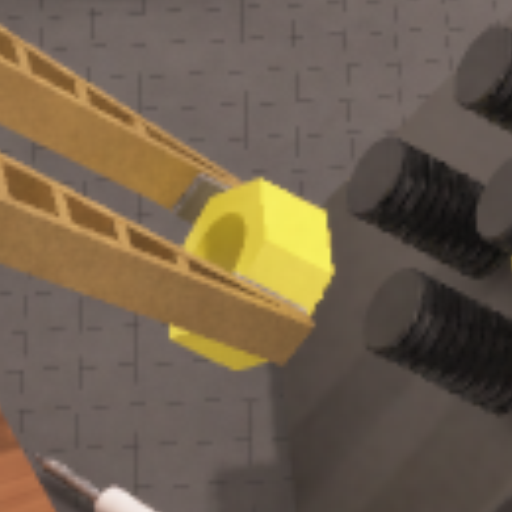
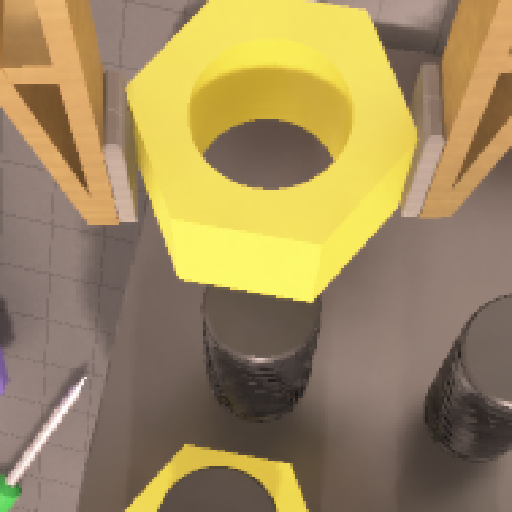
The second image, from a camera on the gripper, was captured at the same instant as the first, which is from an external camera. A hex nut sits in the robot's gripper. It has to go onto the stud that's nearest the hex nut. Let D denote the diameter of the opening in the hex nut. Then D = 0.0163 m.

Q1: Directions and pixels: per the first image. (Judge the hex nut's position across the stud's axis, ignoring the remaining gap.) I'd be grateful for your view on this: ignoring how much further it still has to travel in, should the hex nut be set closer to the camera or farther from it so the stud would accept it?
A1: closer

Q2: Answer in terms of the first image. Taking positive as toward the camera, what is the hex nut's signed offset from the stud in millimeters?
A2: -3 mm

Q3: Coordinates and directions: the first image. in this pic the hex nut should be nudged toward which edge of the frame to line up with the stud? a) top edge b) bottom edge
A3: a

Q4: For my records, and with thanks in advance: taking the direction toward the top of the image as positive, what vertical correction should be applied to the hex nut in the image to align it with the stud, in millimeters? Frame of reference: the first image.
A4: +6 mm
